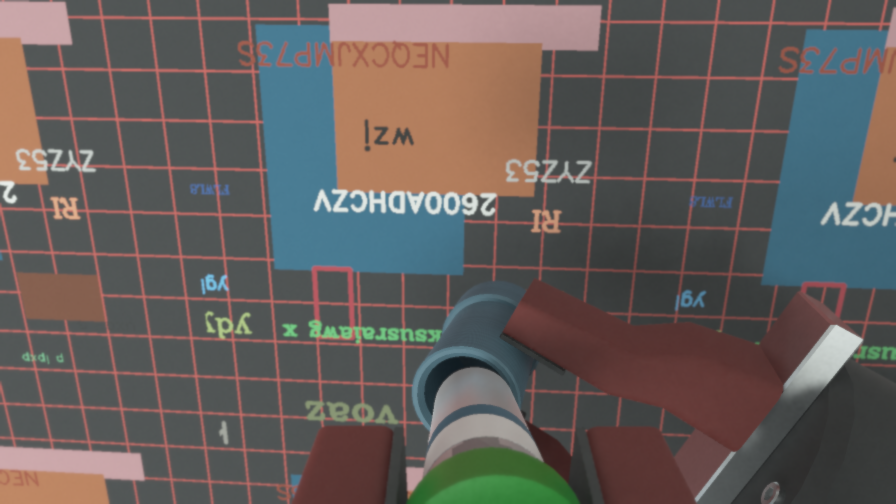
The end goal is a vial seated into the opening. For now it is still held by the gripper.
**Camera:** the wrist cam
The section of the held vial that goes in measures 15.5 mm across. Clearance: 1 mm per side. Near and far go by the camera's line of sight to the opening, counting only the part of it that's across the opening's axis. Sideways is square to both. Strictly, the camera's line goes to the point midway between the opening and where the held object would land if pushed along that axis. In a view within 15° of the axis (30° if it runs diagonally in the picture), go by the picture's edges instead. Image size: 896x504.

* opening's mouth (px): [464, 399]
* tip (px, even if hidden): [474, 406]
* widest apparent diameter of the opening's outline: 88 px
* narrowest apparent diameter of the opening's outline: 78 px
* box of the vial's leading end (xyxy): [438, 370, 510, 442]
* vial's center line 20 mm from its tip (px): [478, 434]
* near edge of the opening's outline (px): [480, 362]
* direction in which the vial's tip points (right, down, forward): [0.01, 0.03, 1.00]
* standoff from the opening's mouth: 2.5 mm
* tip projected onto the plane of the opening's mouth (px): [476, 401]
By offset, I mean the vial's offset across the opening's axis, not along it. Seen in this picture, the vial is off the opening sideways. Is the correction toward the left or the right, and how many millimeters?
Toward the left, 2.3 mm
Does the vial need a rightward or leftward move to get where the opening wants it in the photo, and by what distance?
Leftward, 2.3 mm
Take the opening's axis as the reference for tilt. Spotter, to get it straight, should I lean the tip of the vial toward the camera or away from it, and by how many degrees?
Toward the camera, 18°
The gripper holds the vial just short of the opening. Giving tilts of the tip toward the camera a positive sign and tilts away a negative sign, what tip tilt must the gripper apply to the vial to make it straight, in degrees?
+18°
